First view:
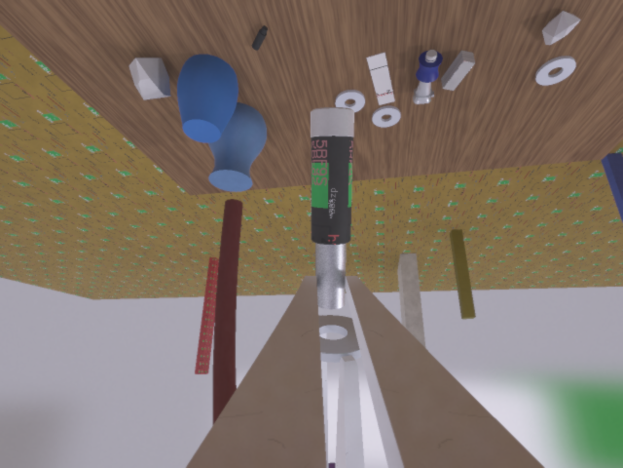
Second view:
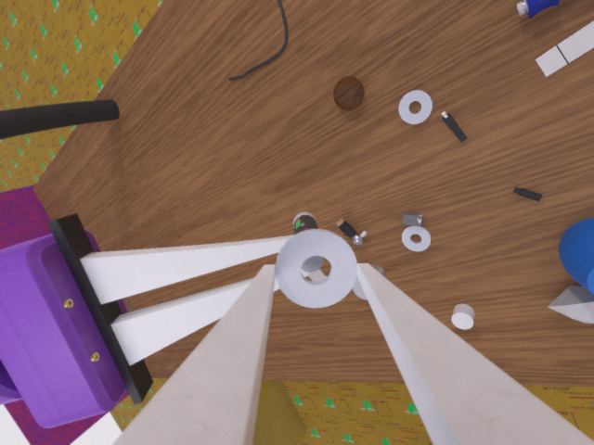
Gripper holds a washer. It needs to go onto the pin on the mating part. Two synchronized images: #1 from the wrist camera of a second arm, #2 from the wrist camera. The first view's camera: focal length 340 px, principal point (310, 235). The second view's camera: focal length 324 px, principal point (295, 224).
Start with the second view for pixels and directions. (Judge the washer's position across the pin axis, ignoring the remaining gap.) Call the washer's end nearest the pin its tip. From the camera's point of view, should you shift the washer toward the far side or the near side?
The far side
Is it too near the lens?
Yes
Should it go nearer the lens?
No
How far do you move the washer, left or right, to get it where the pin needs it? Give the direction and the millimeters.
2 mm left
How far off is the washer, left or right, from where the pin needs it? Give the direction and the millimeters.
2 mm right
